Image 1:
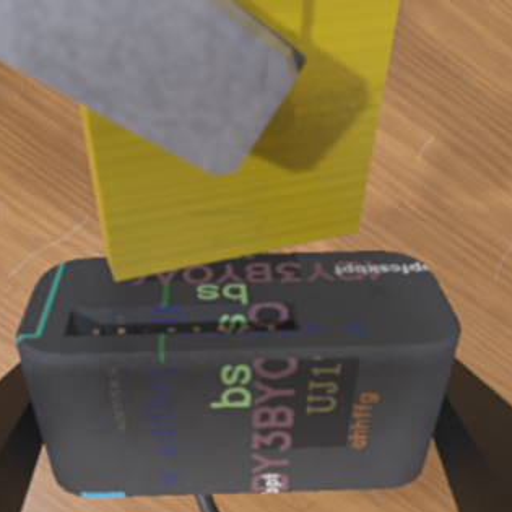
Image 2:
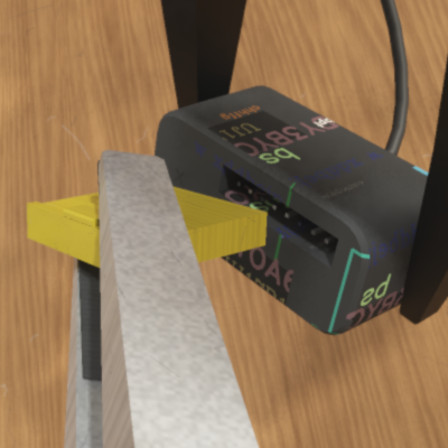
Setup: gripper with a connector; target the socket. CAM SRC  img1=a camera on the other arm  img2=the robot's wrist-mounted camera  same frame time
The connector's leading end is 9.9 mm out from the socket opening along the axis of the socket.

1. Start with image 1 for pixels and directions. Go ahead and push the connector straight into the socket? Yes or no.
No. Swing the connector's tail end 8° away from the camera, pivoting on its leading end. Turn it 17° clockwise, as seen from its tail end. Move the connector 6 mm left and 1 mm away from the camera. Then push it straight in.
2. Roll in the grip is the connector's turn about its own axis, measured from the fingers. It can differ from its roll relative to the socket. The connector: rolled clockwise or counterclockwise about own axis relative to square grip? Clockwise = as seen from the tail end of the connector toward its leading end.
counterclockwise
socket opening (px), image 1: x=183, y=319
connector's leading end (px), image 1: x=233, y=243
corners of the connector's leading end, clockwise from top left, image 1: x=105, y=252, x=336, y=208, x=358, y=234, x=115, y=283
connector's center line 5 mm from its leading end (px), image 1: x=233, y=202
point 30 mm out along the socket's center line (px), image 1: x=163, y=34
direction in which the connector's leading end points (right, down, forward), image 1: [0.00, 0.67, 0.74]
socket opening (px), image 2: x=274, y=213
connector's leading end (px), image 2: x=208, y=211
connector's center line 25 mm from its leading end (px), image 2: x=91, y=237
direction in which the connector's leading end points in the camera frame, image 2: [0.82, -0.18, 0.54]
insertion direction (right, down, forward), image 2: [0.83, -0.29, 0.47]
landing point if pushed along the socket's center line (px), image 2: x=250, y=195
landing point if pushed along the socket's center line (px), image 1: x=234, y=319
